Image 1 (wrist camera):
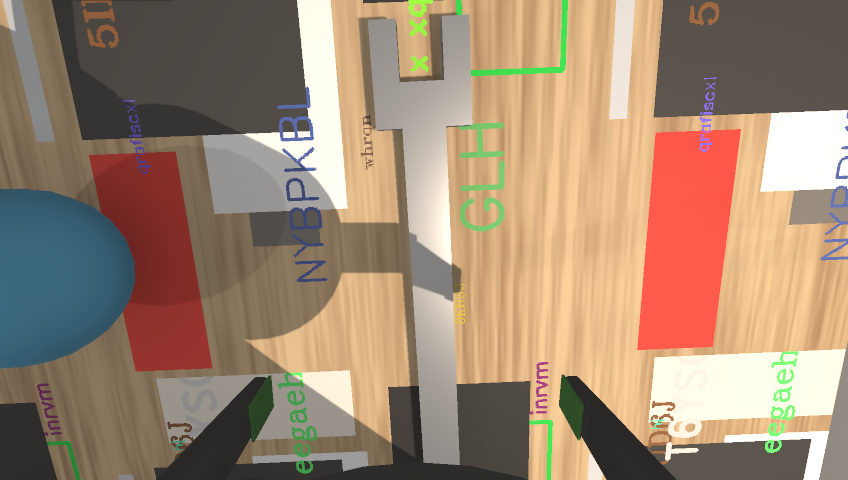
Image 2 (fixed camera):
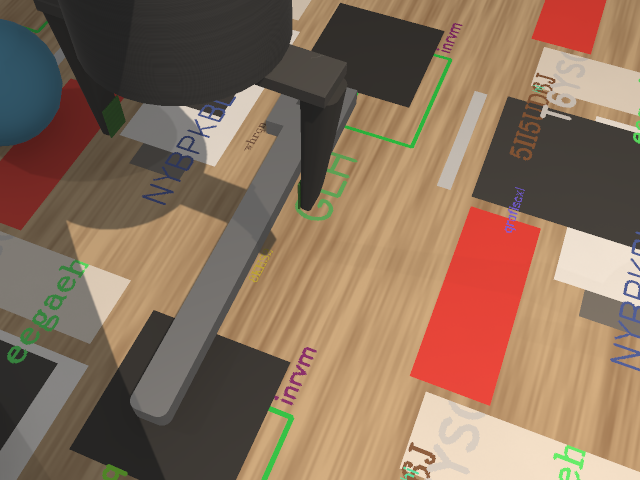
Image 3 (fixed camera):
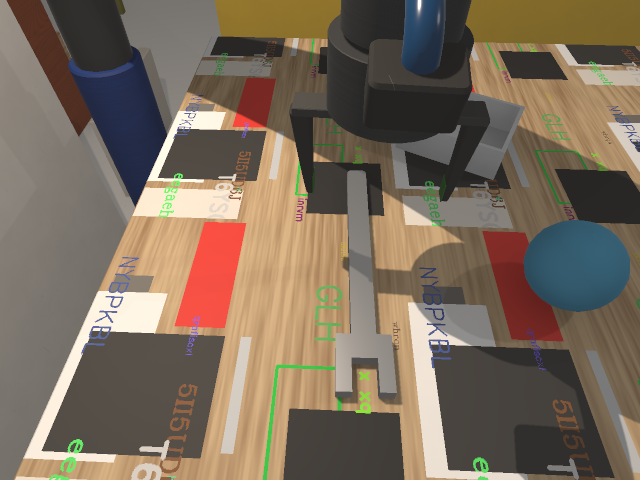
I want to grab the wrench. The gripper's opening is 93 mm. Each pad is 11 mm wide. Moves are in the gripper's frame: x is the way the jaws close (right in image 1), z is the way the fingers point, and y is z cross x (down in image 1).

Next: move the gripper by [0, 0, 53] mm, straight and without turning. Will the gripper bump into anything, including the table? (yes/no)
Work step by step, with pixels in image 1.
Path of the gripper's tip: [417, 390] to [417, 322]
Height above the table: 72 mm to 19 mm
Nothing is in the way.
Answer: no
